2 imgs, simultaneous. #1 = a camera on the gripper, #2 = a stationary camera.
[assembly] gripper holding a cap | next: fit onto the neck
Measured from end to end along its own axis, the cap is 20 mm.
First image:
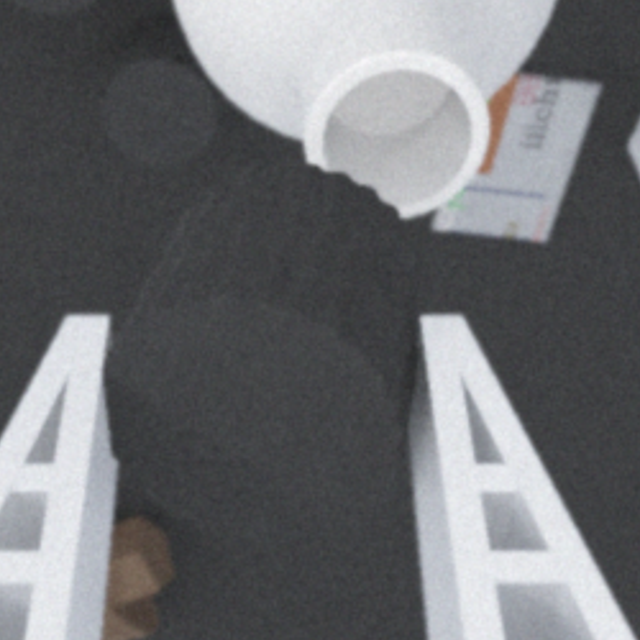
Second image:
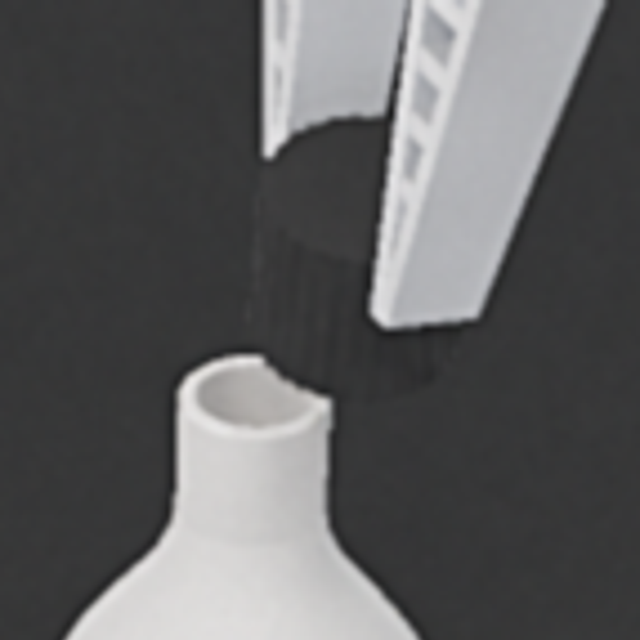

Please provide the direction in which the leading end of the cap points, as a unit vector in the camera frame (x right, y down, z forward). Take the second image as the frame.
[-0.02, 0.61, 0.79]
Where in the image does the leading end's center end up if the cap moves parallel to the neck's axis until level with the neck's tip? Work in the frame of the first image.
(295, 211)
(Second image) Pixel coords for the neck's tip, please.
(254, 395)
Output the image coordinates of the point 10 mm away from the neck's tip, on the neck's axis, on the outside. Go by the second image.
(257, 317)
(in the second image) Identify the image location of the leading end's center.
(353, 329)
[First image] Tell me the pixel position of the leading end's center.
(298, 285)
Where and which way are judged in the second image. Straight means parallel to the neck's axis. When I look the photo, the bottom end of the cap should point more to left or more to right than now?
right
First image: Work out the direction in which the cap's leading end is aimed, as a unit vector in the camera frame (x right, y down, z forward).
[0.21, -0.64, 0.74]
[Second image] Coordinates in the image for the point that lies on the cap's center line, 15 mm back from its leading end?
(364, 225)
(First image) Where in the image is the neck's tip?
(397, 141)
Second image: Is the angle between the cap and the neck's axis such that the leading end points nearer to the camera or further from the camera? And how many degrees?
12 deg further
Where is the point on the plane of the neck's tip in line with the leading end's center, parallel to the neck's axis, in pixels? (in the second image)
(348, 422)
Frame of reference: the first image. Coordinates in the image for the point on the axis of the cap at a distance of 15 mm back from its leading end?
(261, 388)
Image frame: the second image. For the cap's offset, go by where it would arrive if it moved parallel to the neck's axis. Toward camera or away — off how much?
4.8 mm toward the camera.
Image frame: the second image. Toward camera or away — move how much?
4.8 mm away from the camera.
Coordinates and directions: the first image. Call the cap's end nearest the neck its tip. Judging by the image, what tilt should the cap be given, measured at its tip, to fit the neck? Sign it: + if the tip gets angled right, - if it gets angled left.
-12°
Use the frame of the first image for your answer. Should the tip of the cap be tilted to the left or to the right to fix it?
The tip should be tilted to the left.
